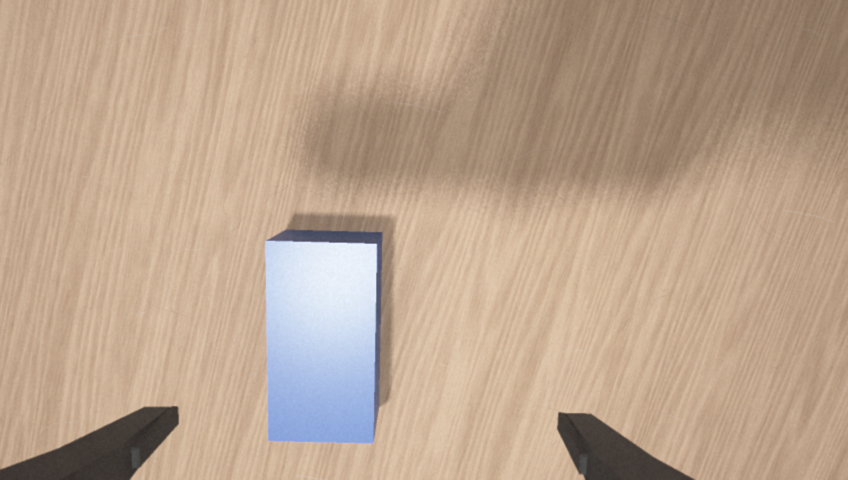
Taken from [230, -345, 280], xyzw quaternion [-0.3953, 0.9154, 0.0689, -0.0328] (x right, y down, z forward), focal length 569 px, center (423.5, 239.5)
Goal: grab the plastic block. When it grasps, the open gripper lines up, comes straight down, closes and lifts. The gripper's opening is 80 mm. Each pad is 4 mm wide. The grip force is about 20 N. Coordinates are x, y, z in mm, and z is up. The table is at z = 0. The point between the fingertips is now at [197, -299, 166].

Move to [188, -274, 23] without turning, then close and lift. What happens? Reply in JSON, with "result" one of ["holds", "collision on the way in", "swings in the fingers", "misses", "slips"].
{"result": "collision on the way in"}
